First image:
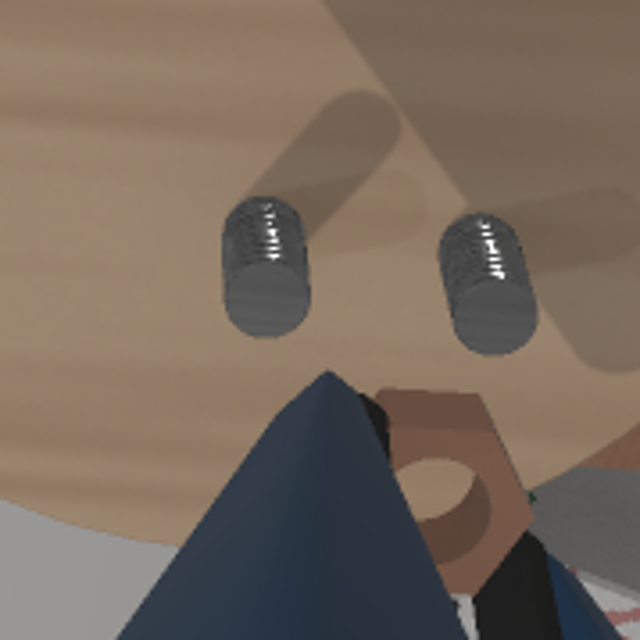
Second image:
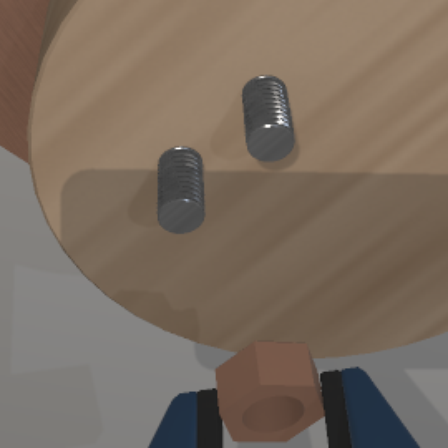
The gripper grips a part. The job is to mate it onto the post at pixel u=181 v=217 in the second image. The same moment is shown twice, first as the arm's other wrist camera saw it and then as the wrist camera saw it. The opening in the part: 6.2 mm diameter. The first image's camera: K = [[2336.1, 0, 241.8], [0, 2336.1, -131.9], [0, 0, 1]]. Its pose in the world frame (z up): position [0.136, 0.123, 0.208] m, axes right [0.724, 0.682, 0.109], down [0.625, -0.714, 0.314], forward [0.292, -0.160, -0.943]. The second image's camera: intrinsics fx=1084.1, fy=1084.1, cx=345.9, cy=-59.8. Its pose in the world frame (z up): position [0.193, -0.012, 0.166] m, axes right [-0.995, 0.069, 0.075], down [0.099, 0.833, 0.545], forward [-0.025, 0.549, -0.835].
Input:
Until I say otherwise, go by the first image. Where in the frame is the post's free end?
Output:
[495, 319]
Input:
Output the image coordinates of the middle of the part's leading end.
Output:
[420, 468]
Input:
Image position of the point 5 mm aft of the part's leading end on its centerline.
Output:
[433, 511]
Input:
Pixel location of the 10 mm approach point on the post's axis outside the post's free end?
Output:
[515, 397]
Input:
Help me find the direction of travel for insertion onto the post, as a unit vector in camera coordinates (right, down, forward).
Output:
[-0.02, -0.31, 0.95]
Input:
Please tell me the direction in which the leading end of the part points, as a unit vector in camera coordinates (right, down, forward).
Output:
[-0.07, -0.21, 0.98]
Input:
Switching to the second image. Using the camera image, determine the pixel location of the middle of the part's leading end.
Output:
[267, 368]
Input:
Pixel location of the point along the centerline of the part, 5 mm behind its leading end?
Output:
[273, 413]
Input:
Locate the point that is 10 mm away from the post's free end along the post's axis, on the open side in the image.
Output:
[182, 279]
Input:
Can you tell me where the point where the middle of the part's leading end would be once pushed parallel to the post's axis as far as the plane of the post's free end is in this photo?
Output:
[250, 196]
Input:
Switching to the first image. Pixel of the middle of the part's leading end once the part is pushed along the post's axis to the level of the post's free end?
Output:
[384, 255]
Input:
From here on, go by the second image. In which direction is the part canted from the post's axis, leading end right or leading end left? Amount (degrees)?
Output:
3 deg left
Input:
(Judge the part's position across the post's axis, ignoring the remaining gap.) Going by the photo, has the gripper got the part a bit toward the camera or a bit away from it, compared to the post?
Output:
A bit toward the camera, 2.5 mm.
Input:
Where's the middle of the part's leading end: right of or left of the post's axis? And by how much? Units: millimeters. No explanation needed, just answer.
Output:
8.6 mm right
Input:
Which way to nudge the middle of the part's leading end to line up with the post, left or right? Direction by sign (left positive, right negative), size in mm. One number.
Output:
8.6
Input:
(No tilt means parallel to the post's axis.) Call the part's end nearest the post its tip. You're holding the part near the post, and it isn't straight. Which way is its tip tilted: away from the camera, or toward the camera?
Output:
toward
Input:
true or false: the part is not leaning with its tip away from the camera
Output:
true
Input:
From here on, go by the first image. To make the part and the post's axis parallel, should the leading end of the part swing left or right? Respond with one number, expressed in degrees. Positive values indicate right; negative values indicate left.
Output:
4
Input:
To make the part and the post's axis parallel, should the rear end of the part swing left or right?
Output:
Left
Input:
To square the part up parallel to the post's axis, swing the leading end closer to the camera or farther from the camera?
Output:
Closer
